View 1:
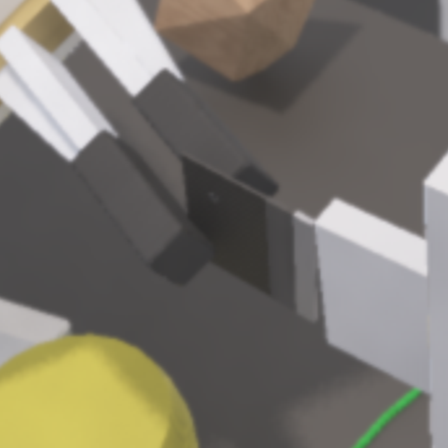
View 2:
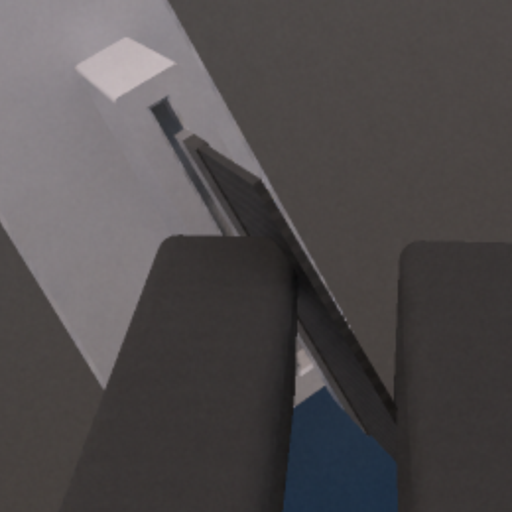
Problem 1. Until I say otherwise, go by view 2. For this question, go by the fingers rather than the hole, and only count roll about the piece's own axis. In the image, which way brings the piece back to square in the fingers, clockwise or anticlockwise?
clockwise
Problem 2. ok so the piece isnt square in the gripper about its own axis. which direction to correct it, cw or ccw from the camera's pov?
cw
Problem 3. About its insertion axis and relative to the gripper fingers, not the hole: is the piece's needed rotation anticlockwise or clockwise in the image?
clockwise
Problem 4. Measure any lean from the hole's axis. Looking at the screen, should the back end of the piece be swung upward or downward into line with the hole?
downward
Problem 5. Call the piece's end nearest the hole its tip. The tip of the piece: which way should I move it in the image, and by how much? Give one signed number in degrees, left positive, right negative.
2°
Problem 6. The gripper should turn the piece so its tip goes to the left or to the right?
So the tip goes to the left.
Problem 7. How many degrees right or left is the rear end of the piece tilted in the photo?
2° left.
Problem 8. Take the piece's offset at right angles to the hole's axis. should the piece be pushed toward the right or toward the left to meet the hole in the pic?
toward the left
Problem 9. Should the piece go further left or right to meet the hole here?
left
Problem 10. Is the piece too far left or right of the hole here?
right
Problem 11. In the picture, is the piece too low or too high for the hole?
It's too low in the picture.
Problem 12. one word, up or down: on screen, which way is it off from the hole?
down
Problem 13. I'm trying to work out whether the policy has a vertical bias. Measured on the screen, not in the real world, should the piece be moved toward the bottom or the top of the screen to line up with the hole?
Top
